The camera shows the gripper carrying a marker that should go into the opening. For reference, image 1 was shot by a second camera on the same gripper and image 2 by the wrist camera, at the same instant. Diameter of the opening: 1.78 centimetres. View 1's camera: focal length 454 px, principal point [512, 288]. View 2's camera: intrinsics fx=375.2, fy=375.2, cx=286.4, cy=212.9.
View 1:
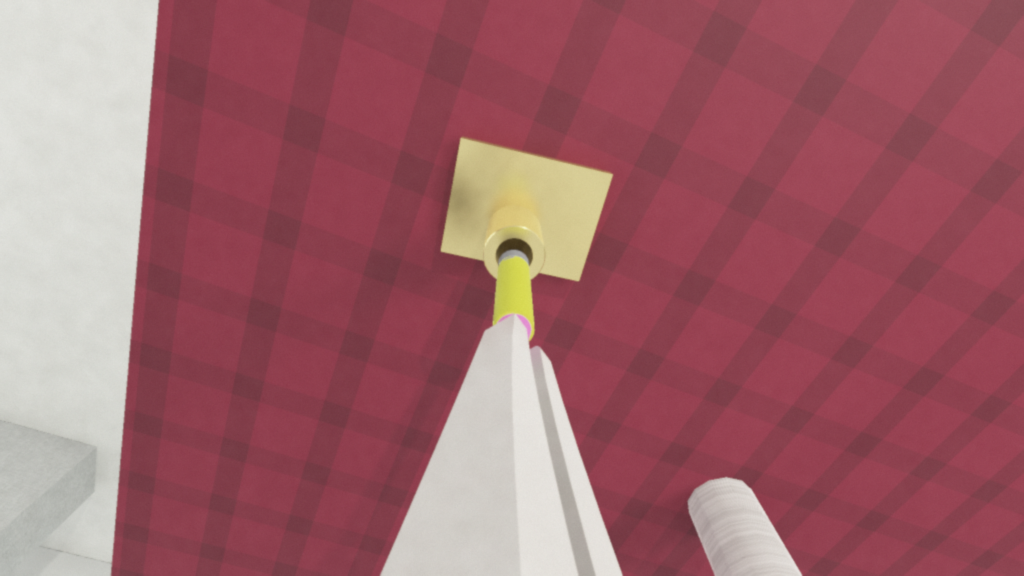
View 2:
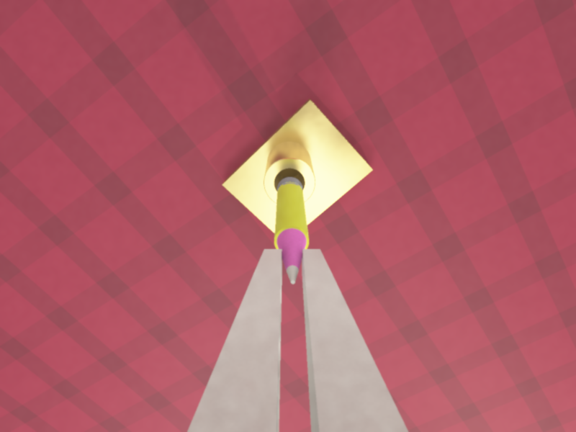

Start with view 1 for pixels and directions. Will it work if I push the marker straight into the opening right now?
Yes. It's lined up and straight, so guide it straight in.
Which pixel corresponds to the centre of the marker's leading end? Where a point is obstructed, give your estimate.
[513, 263]
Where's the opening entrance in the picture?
[514, 256]
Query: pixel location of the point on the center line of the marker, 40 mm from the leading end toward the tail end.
[513, 302]
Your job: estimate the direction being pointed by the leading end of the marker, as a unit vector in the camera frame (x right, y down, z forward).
[0.00, -0.41, 0.91]
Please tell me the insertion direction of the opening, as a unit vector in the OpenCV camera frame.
[0.00, -0.41, 0.91]
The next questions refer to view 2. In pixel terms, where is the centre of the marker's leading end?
[289, 188]
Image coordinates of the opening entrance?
[289, 183]
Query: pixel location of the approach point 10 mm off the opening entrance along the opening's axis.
[289, 189]
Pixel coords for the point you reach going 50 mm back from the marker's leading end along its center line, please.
[291, 229]
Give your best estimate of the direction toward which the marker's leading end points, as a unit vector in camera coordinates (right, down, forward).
[0.00, -0.41, 0.91]
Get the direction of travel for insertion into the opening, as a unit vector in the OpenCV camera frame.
[0.00, -0.41, 0.91]
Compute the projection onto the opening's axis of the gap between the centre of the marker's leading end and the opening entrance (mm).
9 mm
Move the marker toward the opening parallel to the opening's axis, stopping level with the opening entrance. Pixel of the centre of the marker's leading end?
[289, 182]
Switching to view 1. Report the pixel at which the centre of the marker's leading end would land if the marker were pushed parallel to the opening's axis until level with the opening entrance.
[513, 256]
